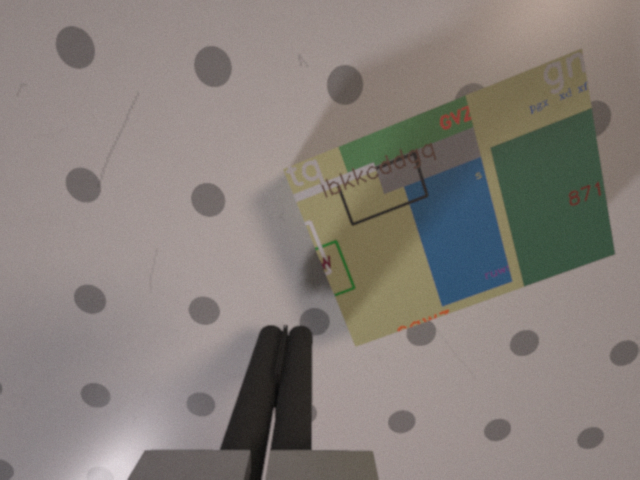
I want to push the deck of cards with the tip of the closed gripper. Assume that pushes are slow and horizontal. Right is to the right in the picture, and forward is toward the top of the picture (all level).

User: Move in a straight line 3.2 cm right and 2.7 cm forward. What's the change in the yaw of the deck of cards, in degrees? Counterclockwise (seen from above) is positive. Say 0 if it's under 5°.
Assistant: 0

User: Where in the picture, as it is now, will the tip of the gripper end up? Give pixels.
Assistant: (381, 269)

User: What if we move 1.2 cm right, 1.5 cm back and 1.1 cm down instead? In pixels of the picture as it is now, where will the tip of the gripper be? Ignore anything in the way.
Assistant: (319, 359)

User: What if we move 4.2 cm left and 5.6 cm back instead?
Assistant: (181, 472)

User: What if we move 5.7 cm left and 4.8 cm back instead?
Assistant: (140, 455)
